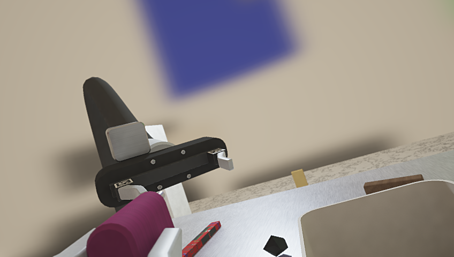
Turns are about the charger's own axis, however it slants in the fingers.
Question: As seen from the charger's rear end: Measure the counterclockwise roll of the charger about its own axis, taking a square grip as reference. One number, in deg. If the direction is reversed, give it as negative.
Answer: 19
